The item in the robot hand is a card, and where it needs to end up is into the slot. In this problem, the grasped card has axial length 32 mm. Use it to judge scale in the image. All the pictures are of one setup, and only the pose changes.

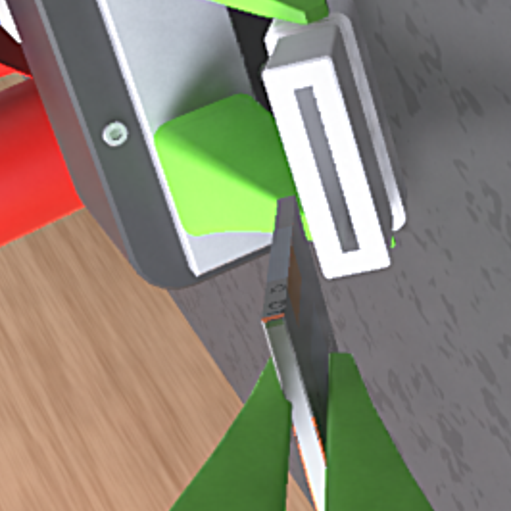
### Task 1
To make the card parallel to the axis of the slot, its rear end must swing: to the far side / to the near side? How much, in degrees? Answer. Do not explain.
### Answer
far side, 5.7°
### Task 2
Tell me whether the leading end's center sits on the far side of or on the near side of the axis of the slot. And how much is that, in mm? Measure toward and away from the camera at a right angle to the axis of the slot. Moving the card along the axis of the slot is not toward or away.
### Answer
far side, 2.3 mm
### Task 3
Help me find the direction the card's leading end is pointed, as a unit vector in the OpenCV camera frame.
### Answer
[0.02, -0.31, 0.95]

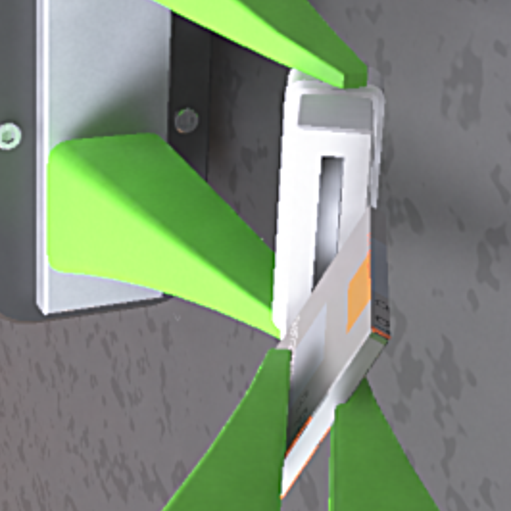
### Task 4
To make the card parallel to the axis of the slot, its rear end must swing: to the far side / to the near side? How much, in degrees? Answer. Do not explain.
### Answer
0.0°
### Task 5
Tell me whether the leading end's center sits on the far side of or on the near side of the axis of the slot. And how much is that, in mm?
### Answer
far side, 2.7 mm
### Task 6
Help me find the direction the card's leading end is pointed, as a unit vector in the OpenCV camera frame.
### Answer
[0.04, -0.31, 0.95]

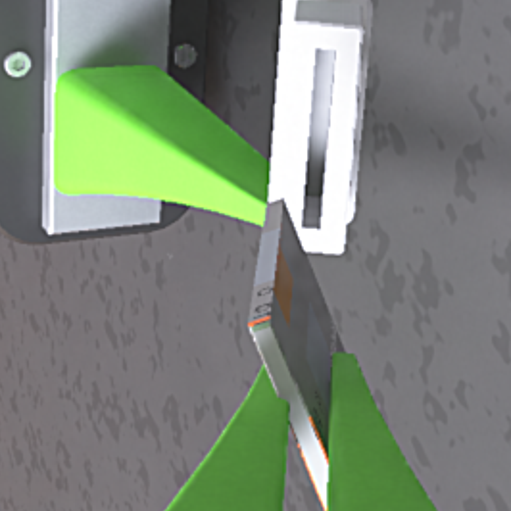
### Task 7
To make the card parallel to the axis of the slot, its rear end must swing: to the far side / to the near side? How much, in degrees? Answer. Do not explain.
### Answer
near side, 0.1°
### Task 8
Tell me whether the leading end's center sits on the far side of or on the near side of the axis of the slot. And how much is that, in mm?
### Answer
far side, 10.2 mm
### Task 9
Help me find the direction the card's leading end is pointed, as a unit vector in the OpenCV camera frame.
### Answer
[0.02, -0.31, 0.95]

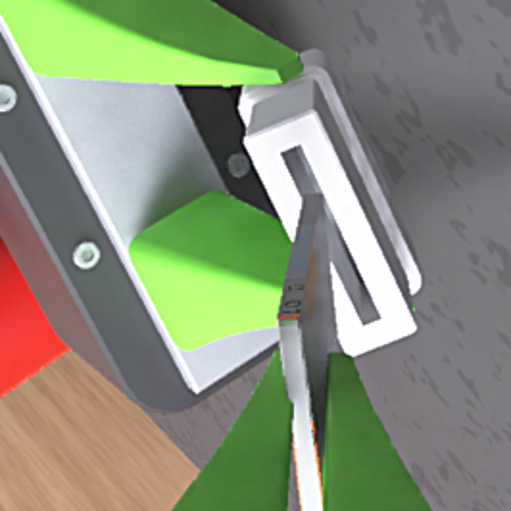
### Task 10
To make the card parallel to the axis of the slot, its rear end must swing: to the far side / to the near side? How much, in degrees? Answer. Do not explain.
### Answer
near side, 0.2°
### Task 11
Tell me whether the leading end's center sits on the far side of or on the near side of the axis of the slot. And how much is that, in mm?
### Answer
far side, 3.0 mm
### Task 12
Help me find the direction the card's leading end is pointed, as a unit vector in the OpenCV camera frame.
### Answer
[0.07, -0.32, 0.95]

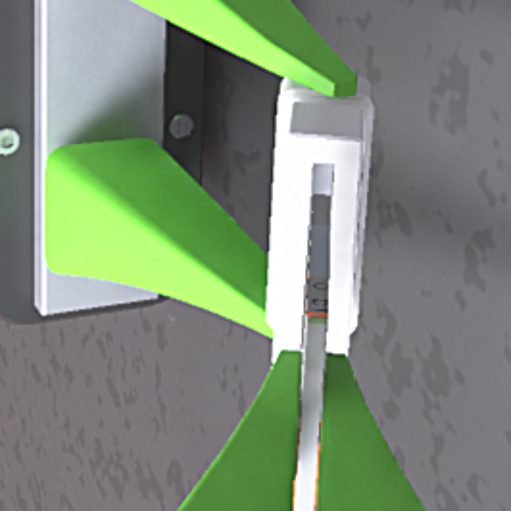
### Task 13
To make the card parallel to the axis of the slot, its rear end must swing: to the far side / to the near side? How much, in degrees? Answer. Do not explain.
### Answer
0.0°
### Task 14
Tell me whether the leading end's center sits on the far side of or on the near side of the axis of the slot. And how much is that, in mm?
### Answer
0.0 mm
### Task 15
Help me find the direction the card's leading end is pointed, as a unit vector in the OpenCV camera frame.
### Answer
[0.02, -0.31, 0.95]

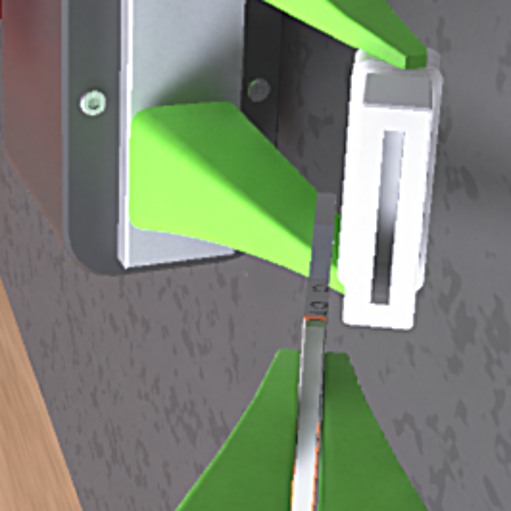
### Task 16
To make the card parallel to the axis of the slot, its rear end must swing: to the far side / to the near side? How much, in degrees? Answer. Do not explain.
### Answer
far side, 1.1°
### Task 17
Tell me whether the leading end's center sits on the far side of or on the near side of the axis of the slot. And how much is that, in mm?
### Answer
0.0 mm
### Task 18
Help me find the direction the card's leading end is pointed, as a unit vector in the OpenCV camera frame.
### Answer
[0.04, -0.32, 0.95]

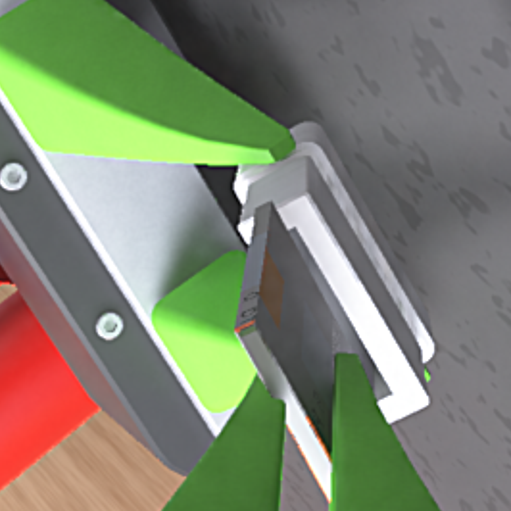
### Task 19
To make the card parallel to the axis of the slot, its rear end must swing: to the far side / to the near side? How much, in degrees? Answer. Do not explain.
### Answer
0.0°
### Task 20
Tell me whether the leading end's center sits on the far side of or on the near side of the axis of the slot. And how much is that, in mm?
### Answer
near side, 4.9 mm
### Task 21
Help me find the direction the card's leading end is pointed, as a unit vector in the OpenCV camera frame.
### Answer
[0.02, -0.31, 0.95]

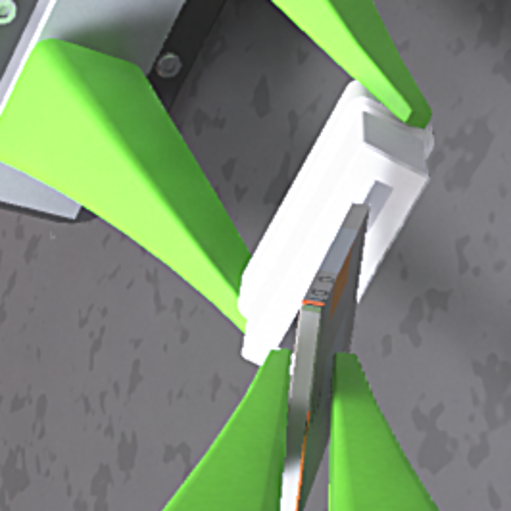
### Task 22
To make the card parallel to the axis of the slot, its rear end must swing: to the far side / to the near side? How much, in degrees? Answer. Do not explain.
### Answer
far side, 3.7°
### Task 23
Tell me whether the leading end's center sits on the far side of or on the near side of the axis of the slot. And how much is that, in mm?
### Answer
far side, 1.1 mm
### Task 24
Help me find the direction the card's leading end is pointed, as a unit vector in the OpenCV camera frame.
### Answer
[0.17, -0.24, 0.95]
